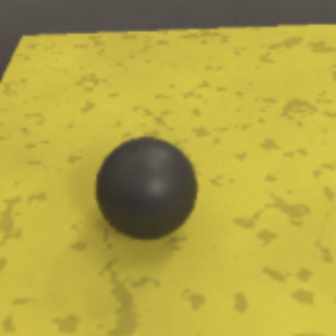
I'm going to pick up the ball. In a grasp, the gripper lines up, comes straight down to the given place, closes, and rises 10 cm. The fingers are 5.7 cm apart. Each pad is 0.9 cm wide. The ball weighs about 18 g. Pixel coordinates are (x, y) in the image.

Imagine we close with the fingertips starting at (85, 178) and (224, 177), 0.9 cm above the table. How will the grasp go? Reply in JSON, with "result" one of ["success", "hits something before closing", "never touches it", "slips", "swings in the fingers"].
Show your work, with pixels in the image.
Way in: clear.
The fingers overlap it by 2.4 cm from their tips.
They meet a corner or a slope.
That's too steep for friction to hold.
Answer: {"result": "slips"}
